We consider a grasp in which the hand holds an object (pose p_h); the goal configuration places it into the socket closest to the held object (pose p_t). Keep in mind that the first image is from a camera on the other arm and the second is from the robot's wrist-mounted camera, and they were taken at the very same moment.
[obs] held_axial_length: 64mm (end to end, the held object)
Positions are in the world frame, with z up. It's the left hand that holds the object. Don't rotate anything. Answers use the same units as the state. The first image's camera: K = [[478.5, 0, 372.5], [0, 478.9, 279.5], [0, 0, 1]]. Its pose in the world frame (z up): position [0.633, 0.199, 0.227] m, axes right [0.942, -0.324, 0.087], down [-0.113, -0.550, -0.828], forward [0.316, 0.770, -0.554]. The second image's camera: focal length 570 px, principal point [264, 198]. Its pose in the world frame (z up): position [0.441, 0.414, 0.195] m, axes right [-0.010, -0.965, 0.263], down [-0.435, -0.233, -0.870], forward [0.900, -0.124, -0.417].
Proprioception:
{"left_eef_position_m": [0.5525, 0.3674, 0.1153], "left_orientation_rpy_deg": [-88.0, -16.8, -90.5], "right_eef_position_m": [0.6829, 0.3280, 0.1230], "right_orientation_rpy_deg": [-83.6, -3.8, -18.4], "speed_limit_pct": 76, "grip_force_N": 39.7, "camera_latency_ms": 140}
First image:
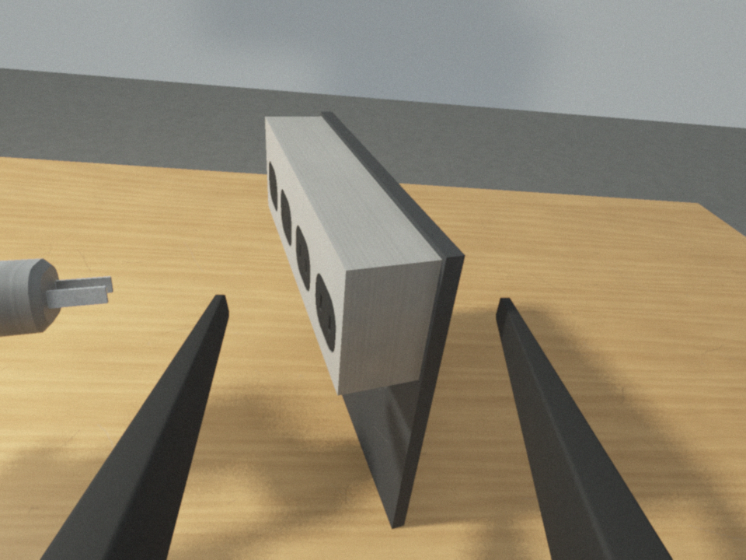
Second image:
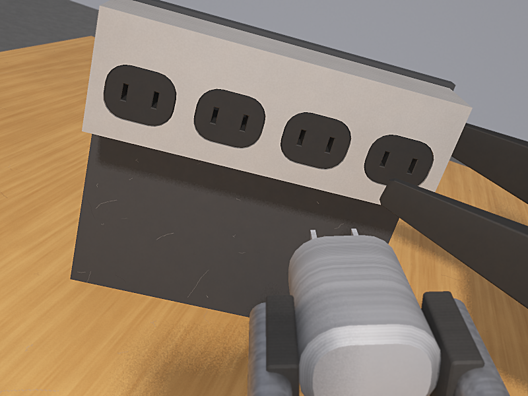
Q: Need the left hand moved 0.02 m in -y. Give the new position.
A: [0.5525, 0.3474, 0.1153]
